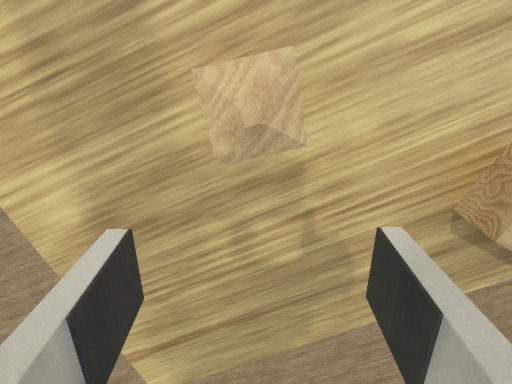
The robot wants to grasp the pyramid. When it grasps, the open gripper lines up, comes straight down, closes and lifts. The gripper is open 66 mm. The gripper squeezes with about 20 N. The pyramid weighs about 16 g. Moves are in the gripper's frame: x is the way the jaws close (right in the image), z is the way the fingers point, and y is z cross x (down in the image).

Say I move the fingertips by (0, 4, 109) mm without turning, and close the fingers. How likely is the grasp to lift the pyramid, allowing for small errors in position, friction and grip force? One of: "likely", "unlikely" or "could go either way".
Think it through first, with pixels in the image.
Open fingertips: (198, 161) and (308, 160)
Their height above the table: 4 mm
Way in: clear.
The fingers overlap it by 8 mm from their tips.
They meet a corner or a slope.
That's too steep for friction to hold.
Answer: unlikely

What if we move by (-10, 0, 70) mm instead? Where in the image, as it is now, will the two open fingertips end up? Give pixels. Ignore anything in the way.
(164, 178) and (301, 177)

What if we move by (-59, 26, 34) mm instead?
(31, 269) and (192, 268)

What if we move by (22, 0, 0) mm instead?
(216, 264) and (448, 262)

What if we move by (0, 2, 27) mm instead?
(163, 226) and (345, 225)
